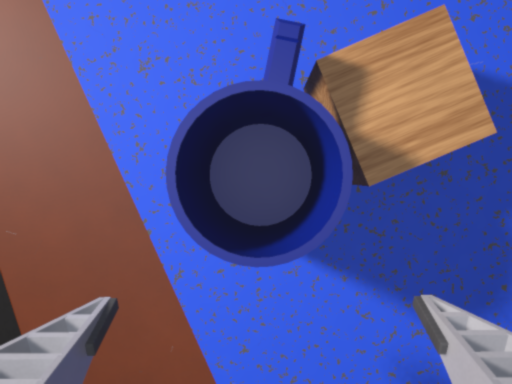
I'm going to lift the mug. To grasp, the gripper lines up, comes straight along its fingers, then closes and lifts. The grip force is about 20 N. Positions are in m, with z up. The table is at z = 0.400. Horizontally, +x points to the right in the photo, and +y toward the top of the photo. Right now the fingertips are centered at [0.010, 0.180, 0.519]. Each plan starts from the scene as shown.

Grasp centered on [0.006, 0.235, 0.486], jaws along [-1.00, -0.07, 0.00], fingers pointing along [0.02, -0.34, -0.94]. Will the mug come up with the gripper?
Yes.

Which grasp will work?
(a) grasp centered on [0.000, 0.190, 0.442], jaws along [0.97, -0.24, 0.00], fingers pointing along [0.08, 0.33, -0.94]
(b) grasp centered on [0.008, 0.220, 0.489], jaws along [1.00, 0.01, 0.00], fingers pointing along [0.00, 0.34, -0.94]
(b)

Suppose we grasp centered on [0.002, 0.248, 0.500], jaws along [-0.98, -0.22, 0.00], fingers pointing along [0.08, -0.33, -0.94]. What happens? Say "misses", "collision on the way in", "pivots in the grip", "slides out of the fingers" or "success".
slides out of the fingers
